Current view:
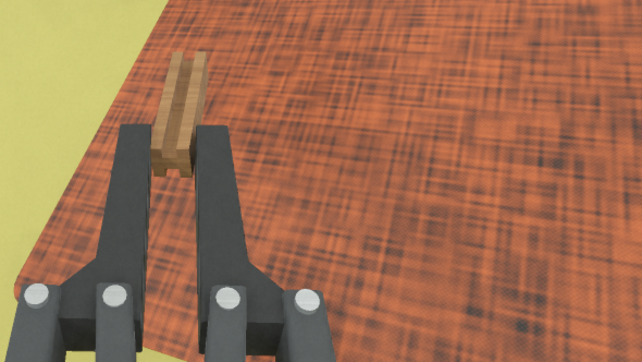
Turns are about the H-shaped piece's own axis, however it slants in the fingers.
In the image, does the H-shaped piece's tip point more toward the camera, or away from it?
away
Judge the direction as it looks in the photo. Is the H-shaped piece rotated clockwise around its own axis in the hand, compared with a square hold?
no
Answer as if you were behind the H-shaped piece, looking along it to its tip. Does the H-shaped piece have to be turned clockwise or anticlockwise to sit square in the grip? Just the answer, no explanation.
clockwise
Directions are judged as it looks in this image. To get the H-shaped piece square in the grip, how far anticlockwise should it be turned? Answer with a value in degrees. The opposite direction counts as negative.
-7
